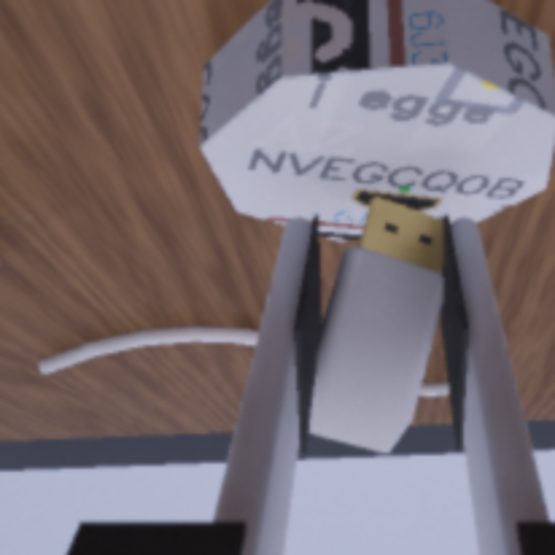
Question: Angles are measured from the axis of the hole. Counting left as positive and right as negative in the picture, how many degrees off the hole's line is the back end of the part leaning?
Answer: 18°
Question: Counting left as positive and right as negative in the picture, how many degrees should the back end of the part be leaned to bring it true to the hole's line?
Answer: -18°
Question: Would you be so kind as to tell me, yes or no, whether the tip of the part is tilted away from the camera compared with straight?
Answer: No
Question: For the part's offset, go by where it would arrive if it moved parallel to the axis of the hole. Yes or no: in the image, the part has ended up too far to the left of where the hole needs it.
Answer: No
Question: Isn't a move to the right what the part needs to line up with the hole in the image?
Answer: No
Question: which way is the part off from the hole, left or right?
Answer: right
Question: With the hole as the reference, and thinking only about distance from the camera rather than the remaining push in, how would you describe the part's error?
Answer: Closer to the camera than the target
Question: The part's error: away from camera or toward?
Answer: Toward the camera.
